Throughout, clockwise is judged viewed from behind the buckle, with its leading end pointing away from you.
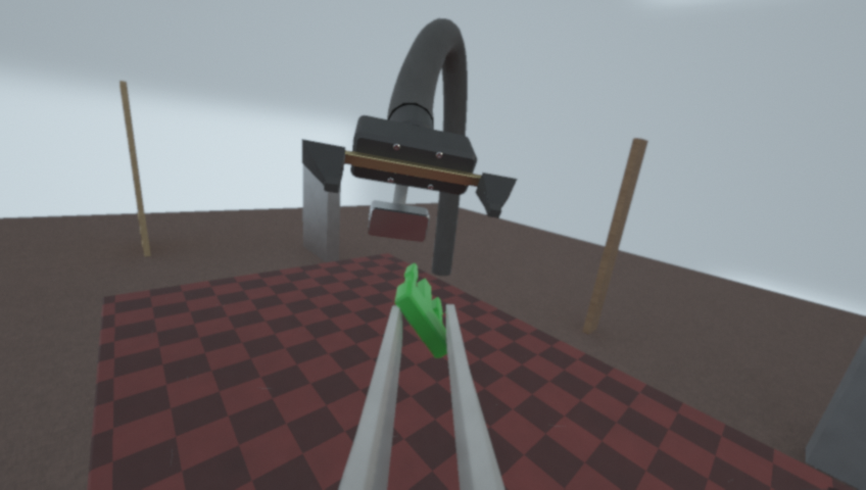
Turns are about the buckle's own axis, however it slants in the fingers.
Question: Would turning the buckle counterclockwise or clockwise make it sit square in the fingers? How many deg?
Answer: 31° clockwise
